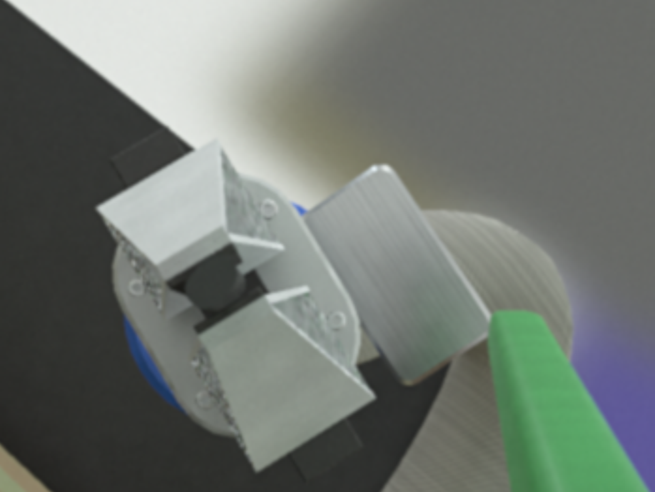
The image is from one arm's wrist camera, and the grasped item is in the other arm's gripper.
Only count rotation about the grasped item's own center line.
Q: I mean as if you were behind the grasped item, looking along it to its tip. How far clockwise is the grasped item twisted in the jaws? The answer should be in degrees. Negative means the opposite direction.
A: 18.9
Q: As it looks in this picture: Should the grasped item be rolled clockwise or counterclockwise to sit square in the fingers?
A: clockwise
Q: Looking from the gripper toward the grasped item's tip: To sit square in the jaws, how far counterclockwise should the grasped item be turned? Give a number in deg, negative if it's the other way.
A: 18.9
